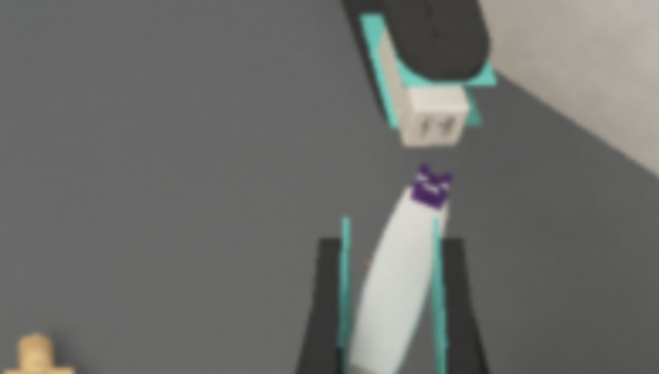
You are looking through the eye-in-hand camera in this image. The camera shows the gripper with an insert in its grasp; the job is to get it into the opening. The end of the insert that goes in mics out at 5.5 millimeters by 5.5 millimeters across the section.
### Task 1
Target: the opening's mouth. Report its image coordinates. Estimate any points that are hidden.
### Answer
(437, 128)

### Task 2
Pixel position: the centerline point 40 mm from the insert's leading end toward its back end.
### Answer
(374, 354)

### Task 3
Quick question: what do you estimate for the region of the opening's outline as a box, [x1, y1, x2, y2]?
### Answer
[418, 117, 455, 138]

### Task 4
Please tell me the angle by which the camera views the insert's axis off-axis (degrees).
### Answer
42 deg

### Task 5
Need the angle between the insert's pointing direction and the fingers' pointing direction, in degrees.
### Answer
15 deg

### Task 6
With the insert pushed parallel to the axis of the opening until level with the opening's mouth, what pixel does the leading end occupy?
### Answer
(415, 121)

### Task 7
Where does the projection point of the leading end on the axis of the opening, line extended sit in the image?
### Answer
(455, 185)

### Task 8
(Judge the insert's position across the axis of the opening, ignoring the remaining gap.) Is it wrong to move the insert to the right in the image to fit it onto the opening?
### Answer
No

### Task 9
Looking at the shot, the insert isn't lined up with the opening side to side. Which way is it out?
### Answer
Left

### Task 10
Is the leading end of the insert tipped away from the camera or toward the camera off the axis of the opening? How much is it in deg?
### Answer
Away, 19 deg

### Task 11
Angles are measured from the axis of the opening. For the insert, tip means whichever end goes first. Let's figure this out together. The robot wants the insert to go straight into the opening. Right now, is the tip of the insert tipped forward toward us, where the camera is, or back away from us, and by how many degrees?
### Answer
Back away from us, 19 degrees.

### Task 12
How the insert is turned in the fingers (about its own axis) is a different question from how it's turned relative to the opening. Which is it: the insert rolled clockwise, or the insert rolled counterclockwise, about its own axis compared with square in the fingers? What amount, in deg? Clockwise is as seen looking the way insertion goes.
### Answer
Hard to tell from this view: somewhere between 32 deg clockwise and 10 deg counterclockwise. I'd look again from closer, or from another side.

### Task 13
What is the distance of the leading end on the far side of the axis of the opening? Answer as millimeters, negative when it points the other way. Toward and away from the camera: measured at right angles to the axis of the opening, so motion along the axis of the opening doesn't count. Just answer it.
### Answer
-3.7

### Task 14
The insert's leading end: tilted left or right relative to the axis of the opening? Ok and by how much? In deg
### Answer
Right, 22 deg

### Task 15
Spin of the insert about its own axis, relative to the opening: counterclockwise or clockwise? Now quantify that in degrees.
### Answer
Can't tell exactly from this view: probably between 38 deg clockwise and 4 deg counterclockwise. A closer look or another angle would help.

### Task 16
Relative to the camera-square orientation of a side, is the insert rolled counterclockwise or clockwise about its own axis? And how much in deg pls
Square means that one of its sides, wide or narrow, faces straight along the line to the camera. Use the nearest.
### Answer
Hard to tell from this view: somewhere between 21 deg clockwise and 21 deg counterclockwise. A closer look or another angle would help.
